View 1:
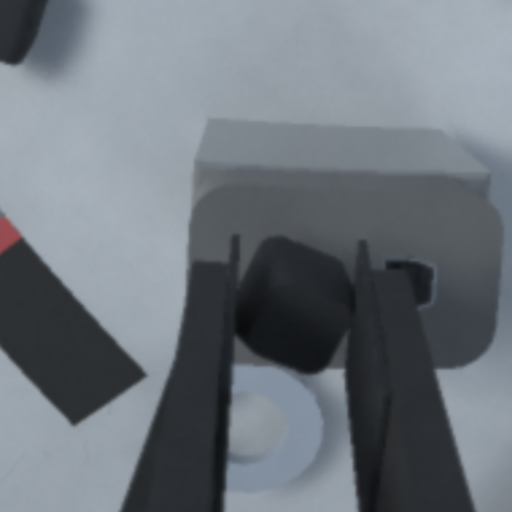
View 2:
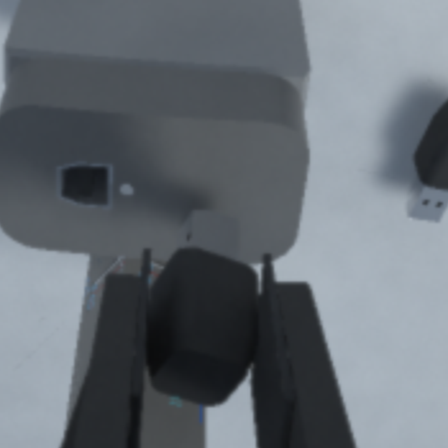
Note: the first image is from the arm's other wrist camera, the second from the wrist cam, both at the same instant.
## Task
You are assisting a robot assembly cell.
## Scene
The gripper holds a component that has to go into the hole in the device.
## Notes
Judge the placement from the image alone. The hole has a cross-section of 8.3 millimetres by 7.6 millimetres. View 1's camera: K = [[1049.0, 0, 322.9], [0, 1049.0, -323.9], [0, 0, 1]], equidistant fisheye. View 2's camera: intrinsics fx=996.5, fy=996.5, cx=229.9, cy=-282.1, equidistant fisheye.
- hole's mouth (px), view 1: (408, 285)
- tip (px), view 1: (285, 262)
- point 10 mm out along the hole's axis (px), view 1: (418, 304)
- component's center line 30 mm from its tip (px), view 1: (299, 327)
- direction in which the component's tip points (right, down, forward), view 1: [-0.09, 0.27, 0.96]
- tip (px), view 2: (207, 228)
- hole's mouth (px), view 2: (84, 184)
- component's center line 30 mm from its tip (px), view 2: (199, 373)
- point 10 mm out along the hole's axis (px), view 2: (77, 227)
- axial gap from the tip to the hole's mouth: 3.6 mm
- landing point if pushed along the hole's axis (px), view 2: (207, 213)
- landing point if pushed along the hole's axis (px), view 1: (284, 256)

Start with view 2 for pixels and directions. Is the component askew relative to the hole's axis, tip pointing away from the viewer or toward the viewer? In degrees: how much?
0°

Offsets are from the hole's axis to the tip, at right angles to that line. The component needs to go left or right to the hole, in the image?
Left

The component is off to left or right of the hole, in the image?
Right

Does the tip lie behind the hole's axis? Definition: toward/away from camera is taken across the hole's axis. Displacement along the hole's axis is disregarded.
yes

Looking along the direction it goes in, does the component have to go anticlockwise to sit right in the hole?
Yes

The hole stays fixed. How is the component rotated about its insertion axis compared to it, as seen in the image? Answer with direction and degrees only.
clockwise 22 degrees

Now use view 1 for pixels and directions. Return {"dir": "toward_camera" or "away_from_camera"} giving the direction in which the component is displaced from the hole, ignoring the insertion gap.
{"dir": "toward_camera"}

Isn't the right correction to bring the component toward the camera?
No
